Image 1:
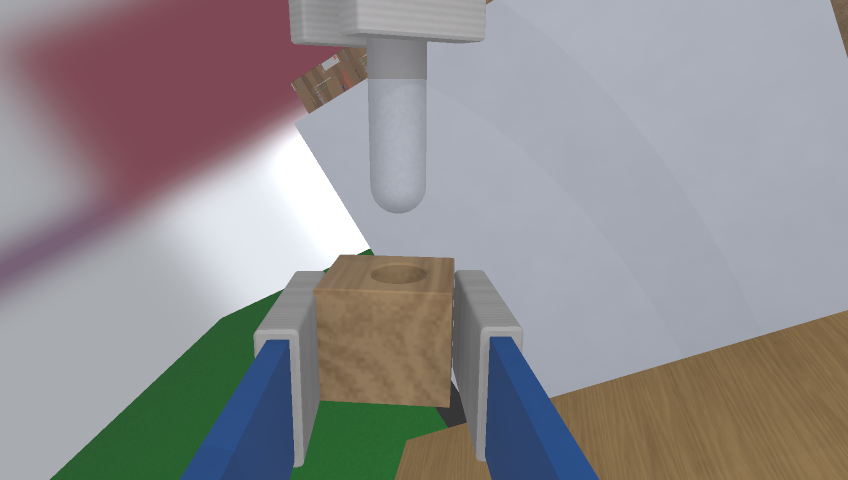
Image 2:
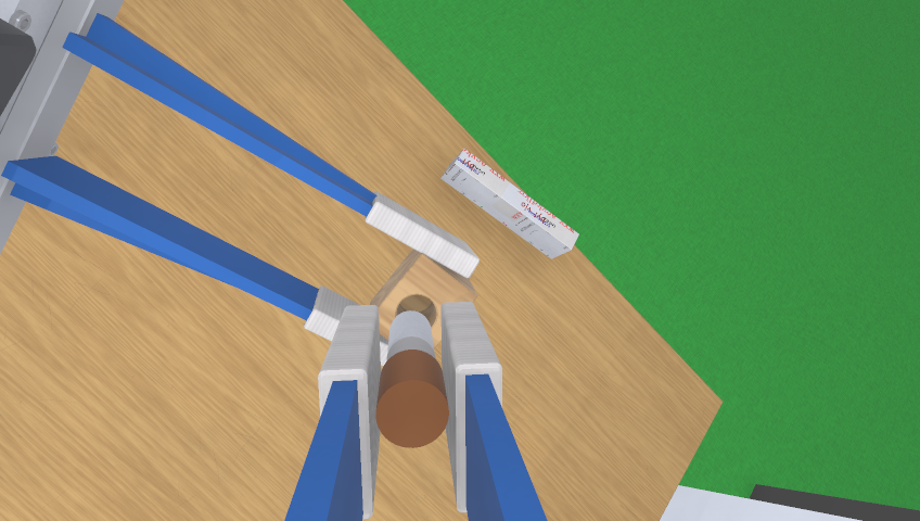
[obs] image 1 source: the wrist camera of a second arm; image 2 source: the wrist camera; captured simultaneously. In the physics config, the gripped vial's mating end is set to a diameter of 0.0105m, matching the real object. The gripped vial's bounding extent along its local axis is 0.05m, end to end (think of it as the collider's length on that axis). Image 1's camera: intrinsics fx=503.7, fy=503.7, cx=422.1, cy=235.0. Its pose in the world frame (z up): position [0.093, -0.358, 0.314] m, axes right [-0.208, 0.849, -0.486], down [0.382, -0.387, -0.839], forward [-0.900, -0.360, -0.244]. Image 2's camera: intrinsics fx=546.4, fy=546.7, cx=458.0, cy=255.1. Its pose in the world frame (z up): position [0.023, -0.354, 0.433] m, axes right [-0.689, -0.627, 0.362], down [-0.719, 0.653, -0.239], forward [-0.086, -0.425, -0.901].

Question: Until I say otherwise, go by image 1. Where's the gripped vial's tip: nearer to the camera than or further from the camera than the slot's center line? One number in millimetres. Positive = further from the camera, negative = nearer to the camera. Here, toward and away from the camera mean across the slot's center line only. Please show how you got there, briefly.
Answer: Image 1: tip at (398,212), slot at (399,272)
Image 2: tip at (410,325), slot at (416,314)
Let g be the gap along the axis, d the offset away from image 1's camera, and s the offset to the right in image 1
s ≈ 0.0 mm
In image 1 it looks 11.5 mm out along the axis: 0.94 g + 0.35 d = 11.5
In image 2 it looks -1.8 mm across the axis (right is positive): 0.82 d - 0.57 s = -1.8
Solving: g = 13.1 mm, d = -2.2 mm
So: -2.2
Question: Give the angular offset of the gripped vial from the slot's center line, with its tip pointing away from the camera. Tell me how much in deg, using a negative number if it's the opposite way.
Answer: 0
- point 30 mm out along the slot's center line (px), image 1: (397,120)
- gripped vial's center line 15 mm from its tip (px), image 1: (397,132)
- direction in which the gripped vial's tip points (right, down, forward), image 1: [0.00, 0.96, 0.28]
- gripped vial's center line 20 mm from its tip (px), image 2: (411,352)
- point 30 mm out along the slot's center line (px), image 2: (418,352)
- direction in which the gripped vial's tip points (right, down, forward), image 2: [-0.09, -0.18, 0.98]
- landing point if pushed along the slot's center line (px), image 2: (410,311)
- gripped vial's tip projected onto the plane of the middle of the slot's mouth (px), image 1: (399,276)
